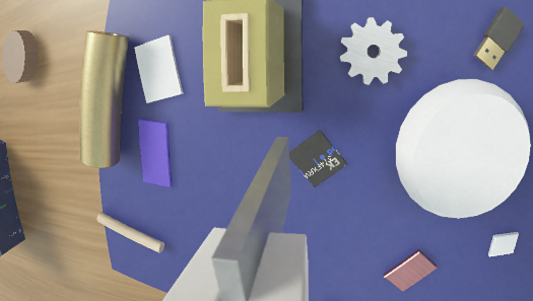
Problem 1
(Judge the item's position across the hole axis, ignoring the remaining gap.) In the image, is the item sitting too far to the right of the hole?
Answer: Yes

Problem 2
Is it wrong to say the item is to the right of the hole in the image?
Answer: No

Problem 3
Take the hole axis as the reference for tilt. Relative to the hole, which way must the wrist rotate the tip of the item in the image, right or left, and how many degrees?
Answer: Right, 2 degrees

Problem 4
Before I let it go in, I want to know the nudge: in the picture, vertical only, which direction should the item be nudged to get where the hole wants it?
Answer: Up
